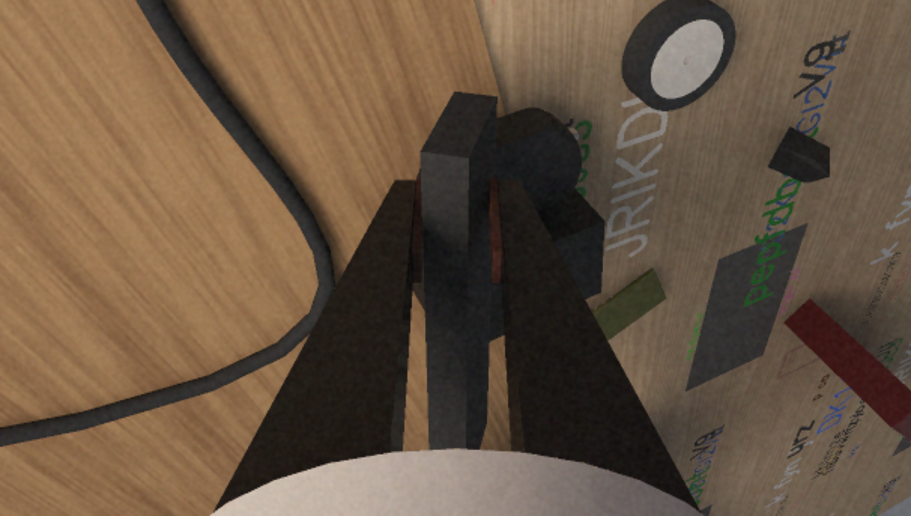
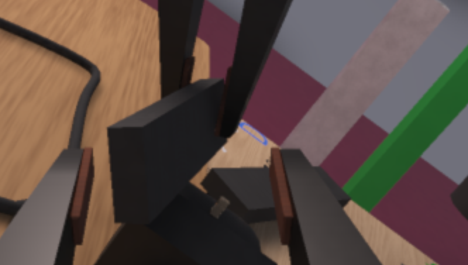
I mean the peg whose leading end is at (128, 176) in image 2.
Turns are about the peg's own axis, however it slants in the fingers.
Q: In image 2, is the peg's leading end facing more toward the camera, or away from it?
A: toward
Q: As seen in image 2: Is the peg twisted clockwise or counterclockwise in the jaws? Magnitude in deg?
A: 15° counterclockwise
